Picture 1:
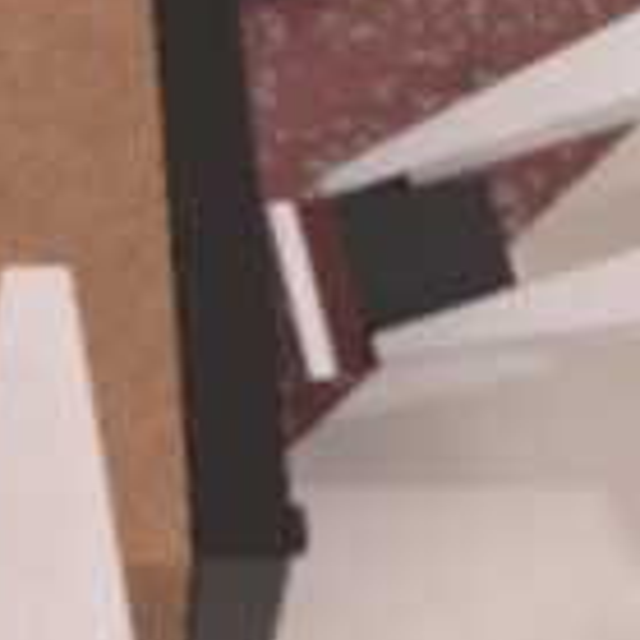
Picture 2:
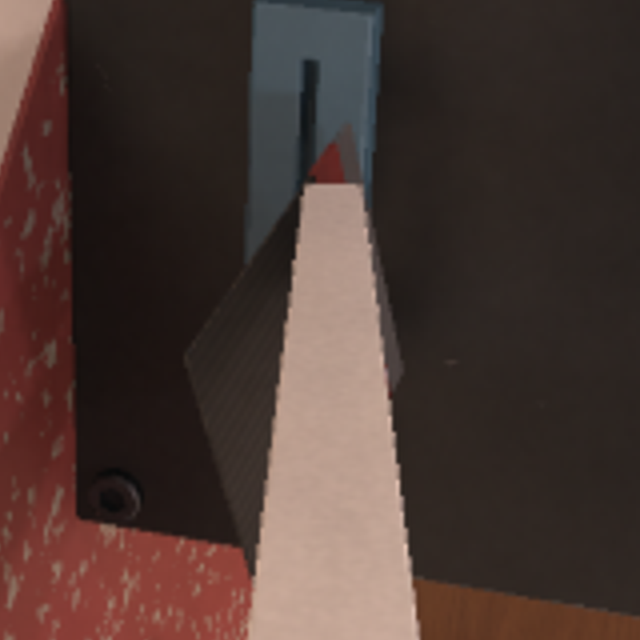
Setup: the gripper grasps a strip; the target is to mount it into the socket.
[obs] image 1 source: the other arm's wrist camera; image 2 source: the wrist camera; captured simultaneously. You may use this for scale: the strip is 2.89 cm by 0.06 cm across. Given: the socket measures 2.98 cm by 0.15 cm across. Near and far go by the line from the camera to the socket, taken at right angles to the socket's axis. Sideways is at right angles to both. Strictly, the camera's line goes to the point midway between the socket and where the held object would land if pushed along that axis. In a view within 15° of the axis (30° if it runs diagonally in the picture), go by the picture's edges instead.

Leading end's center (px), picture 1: [289, 291]
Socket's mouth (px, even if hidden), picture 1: [271, 332]
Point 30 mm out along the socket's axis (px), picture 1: [456, 327]
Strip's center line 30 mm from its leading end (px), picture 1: [465, 264]
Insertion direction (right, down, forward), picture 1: [-1.00, 0.04, 0.05]
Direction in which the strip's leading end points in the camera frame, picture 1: [-0.98, 0.19, -0.12]
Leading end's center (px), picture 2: [375, 252]
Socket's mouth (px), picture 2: [302, 206]
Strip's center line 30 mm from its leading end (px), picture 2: [265, 441]
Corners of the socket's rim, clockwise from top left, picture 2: [301, 60], [317, 62], [303, 340], [289, 338]
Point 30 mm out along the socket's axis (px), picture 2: [217, 332]
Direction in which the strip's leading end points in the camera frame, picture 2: [0.33, -0.57, 0.75]
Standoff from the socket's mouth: 3 mm
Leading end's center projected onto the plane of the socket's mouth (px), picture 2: [380, 243]
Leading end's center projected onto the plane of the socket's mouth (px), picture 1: [273, 291]
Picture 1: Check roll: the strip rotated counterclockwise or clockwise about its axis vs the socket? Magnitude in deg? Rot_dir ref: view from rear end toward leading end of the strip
Counterclockwise, 12 degrees
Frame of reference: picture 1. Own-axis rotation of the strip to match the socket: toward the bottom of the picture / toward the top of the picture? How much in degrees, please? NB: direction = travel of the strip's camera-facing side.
Up, 12 degrees
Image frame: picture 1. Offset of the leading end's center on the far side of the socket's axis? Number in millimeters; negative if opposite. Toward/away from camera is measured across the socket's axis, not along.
-6
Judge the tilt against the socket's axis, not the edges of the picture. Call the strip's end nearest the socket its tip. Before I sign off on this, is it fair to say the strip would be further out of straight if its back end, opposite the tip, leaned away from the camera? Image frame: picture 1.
Yes
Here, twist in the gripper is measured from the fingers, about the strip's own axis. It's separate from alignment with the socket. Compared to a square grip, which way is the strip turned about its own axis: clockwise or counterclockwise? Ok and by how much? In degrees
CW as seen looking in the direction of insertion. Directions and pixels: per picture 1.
Counterclockwise, 12 degrees
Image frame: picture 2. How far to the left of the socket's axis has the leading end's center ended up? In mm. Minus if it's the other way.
-9
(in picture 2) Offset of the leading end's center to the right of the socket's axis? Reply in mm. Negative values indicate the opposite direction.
9
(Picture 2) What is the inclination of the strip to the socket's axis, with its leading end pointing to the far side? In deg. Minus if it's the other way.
-13
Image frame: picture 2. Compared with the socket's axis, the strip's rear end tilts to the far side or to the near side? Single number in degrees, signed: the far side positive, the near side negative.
13
